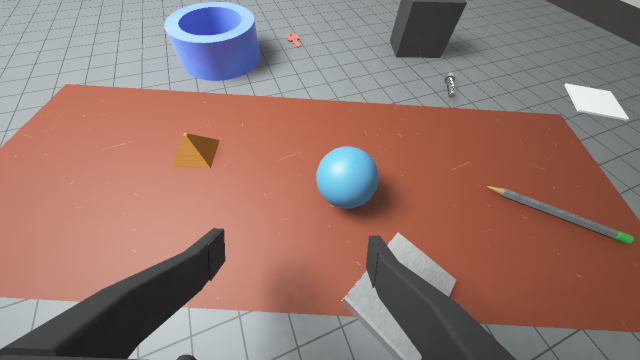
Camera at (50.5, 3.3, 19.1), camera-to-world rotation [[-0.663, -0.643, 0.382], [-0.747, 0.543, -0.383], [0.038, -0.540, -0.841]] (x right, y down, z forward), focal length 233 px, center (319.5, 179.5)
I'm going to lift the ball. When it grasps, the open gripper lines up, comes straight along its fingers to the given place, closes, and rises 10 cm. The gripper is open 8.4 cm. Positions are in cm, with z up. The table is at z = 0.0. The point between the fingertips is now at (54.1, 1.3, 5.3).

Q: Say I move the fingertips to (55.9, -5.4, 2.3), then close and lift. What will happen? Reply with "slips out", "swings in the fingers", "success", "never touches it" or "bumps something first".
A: success

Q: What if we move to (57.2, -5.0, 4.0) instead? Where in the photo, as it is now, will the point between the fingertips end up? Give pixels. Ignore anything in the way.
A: (334, 170)
